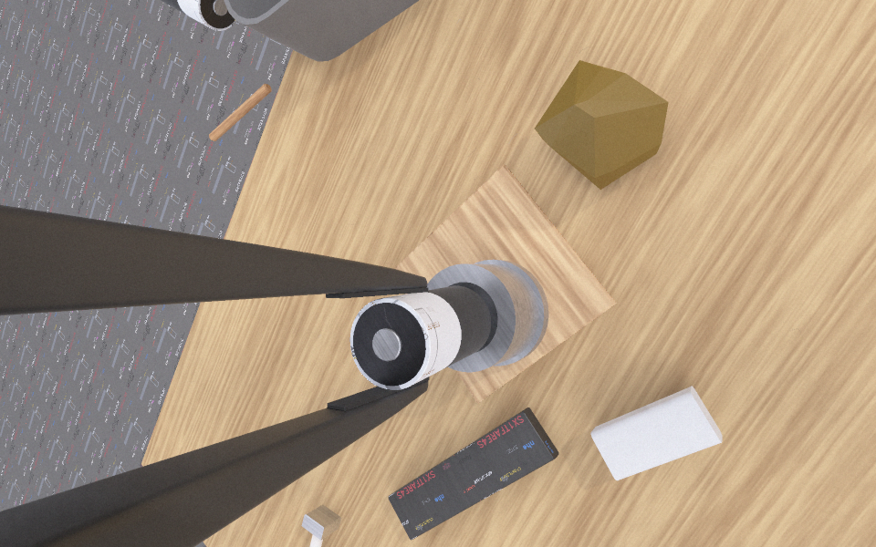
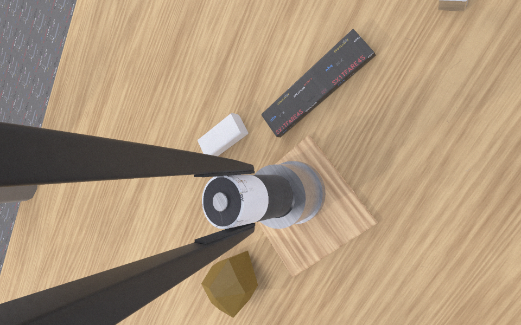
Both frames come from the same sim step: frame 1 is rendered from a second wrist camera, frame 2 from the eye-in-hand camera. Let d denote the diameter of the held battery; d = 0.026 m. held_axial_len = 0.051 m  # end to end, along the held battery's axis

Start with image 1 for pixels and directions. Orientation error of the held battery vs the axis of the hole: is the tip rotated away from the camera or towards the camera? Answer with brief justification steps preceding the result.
Tip at (457, 321)
50 mm back along its center line: (388, 344)
If it were straight, that would be at (377, 336)
The difference has a component of 8.7 px towards the camera
At about 2.91 px/mm, that's 8.7 / 2.91 = 3.0 mm
Its tail end leans asin(3.0 / 50) = 3° that way, so its tip points away from the camera
Answer: away

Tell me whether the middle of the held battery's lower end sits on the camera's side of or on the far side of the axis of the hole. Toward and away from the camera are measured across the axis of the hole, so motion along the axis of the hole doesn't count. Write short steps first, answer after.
Image 1: tip at (457, 321), hole at (464, 318)
Image 2: tip at (274, 195), hole at (275, 196)
Let g be the gap along the axis, d the offset away from image 1's camera, and s the offset downward in image 1
s ≈ 0.7 mm
In image 1 it looks 2.5 mm out along the axis: 0.45 g + 0.89 d = 2.5
In image 2 it looks 0.4 mm out along the axis: 0.46 g - 0.89 d - 0.04 s = 0.4
Solving: g = 3.2 mm, d = 1.2 mm
Answer: far side

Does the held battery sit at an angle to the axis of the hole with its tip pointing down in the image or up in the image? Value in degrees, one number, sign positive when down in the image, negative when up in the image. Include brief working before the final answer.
Tip at (457, 321)
50 mm back along its center line: (388, 344)
If it were straight, that would be at (377, 336)
The difference has a component of 9.5 px down in the image
At about 3.59 px/mm, that's 9.5 / 3.59 = 2.6 mm
Its tail end leans asin(2.6 / 50) = 3° that way, so its tip points up in the image
Answer: -3
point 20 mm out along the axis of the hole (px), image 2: (259, 200)
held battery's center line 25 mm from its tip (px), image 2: (251, 198)
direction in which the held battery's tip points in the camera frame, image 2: [0.55, 0.03, 0.83]
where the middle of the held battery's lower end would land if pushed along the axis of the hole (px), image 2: (276, 195)
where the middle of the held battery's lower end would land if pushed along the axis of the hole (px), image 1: (461, 320)

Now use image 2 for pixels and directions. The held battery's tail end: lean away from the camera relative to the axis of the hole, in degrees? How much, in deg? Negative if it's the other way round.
3
